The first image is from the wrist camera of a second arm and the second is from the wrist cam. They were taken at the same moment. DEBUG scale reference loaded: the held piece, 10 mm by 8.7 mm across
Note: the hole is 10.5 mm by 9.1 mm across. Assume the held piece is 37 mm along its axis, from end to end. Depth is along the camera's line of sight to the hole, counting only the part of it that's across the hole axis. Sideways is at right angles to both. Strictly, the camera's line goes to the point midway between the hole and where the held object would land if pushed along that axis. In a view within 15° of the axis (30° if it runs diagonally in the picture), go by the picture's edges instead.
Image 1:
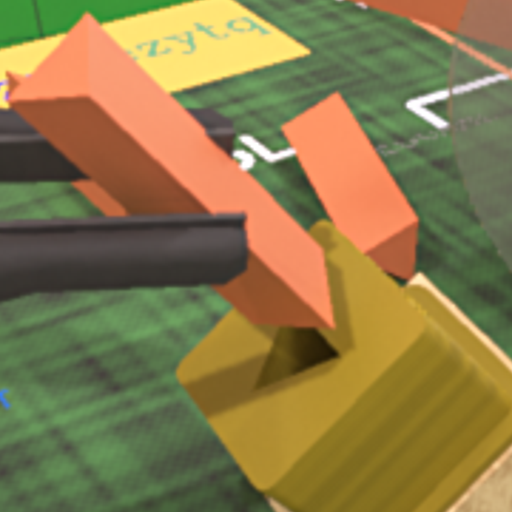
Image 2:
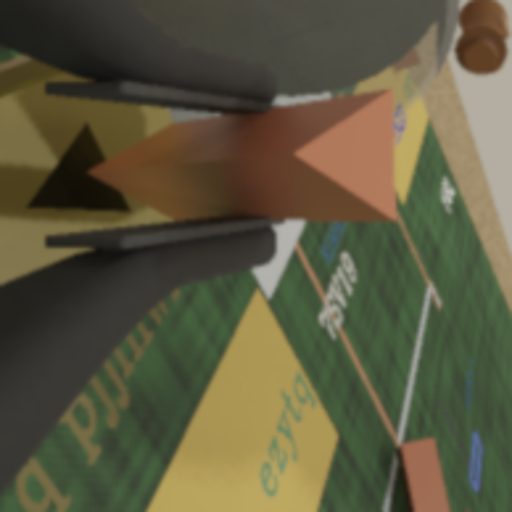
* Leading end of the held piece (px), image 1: (302, 299)
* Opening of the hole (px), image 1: (294, 348)
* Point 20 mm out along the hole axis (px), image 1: (172, 249)
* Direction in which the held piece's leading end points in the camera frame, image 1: [0.56, 0.55, 0.62]
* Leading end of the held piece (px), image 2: (145, 171)
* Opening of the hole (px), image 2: (82, 180)
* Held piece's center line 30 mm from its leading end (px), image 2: (307, 158)
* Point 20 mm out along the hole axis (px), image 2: (163, 178)
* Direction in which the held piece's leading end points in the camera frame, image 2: [-0.69, 0.04, 0.72]
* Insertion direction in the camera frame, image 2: [-0.67, 0.02, 0.74]
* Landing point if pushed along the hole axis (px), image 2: (126, 172)
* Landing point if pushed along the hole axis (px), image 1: (330, 324)

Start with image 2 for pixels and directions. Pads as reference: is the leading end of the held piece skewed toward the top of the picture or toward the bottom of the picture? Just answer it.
Down

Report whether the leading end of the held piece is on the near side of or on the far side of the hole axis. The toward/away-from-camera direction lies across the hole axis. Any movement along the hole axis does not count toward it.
Far side

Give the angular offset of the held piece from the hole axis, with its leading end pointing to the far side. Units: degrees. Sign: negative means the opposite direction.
-2

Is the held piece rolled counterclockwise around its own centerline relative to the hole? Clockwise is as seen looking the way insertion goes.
No

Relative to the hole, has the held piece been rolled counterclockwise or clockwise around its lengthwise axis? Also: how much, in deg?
Clockwise, 26 degrees
